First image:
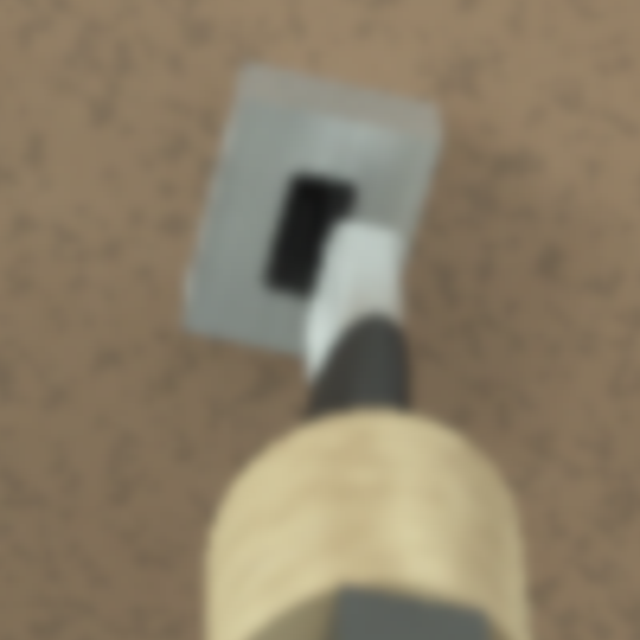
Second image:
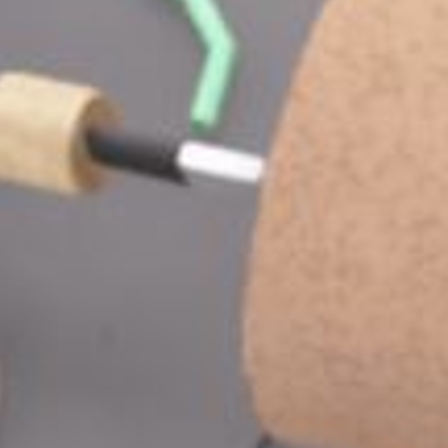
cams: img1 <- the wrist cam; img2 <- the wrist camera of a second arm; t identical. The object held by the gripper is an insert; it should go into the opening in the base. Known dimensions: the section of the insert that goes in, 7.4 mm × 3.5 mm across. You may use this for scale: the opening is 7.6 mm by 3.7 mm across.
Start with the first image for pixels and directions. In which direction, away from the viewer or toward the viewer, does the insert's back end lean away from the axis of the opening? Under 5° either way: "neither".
neither

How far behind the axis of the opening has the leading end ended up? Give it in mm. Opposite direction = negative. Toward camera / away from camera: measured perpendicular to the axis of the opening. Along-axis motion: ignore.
+0.5

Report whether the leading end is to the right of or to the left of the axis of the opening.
Right

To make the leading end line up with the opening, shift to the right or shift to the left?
Left
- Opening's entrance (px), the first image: [309, 236]
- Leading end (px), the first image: [353, 281]
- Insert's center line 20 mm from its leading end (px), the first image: [361, 488]
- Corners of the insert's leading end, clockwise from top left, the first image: [337, 217], [400, 229], [368, 343], [306, 331]
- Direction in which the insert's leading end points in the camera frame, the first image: [-0.03, -0.56, 0.83]
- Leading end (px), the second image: [265, 181]
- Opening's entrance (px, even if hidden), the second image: [297, 173]
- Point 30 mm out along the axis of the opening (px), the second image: [102, 126]
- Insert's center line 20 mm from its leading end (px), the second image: [134, 153]
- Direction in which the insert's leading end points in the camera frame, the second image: [0.97, 0.21, -0.09]
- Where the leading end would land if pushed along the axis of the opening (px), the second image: [292, 188]
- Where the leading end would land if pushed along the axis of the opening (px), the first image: [352, 245]
